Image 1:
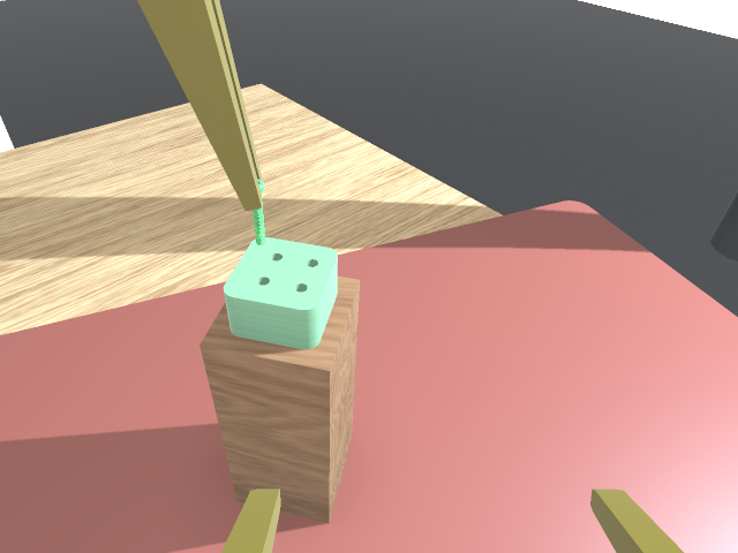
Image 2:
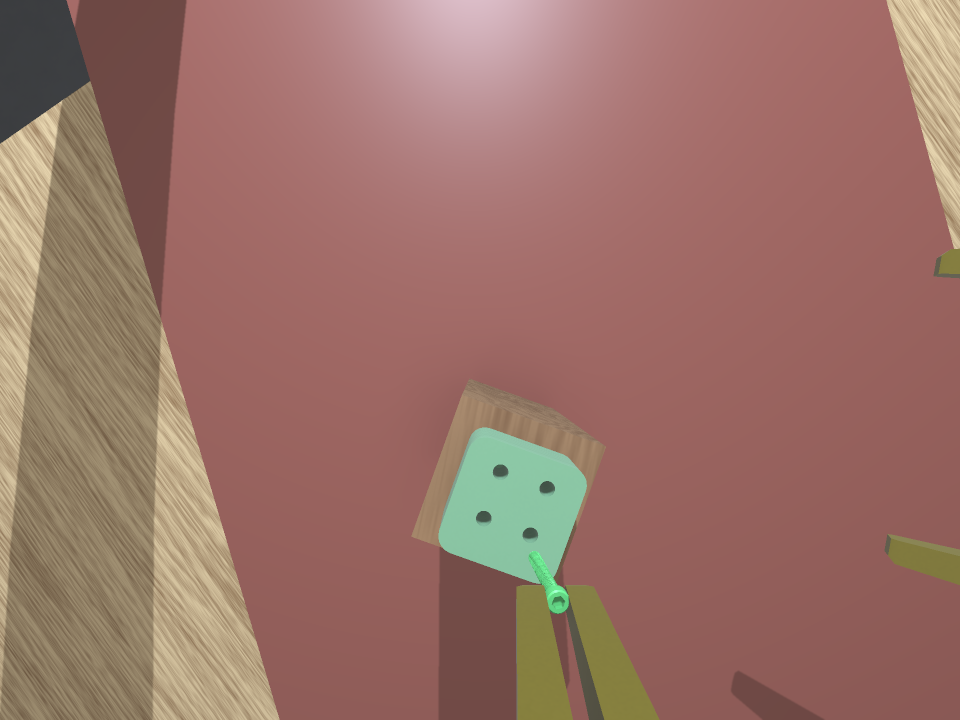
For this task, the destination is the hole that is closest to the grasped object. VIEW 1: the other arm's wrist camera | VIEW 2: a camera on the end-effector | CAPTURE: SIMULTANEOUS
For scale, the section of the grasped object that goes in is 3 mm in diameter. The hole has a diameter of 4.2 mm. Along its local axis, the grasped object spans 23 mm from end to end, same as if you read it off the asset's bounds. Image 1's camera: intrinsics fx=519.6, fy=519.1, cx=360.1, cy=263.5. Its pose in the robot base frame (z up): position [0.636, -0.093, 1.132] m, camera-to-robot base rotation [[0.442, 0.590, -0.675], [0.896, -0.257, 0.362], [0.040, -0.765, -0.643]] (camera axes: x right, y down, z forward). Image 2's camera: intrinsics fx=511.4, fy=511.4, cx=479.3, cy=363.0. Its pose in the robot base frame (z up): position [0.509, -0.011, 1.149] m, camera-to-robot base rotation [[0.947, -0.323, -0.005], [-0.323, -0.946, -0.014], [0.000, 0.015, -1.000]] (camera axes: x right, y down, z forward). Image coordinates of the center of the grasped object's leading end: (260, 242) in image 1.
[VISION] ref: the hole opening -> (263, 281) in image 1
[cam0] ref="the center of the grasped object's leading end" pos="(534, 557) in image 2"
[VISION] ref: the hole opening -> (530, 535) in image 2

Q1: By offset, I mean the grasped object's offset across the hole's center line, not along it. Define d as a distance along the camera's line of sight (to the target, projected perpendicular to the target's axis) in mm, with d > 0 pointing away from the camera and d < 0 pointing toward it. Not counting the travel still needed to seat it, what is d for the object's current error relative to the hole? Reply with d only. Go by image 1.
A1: 0.6
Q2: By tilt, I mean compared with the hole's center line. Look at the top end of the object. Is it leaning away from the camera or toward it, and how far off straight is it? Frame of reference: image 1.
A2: Toward the camera, 5.4 degrees
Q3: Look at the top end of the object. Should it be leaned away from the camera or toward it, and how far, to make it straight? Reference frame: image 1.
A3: Away from the camera, 5.4 degrees
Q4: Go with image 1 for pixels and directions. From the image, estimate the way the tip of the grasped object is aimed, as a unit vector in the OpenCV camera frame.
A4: [-0.07, 0.70, 0.71]
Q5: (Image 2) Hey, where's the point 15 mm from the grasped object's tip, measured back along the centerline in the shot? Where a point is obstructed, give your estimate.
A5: (548, 584)
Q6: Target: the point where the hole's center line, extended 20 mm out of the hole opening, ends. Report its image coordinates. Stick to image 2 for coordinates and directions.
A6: (539, 565)
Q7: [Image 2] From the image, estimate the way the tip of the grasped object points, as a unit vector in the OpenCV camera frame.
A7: [-0.09, 0.00, 1.00]
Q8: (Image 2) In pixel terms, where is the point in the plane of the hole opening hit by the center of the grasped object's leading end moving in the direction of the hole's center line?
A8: (527, 533)
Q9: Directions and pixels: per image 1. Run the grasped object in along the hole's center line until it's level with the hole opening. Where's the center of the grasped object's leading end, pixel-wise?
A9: (264, 279)
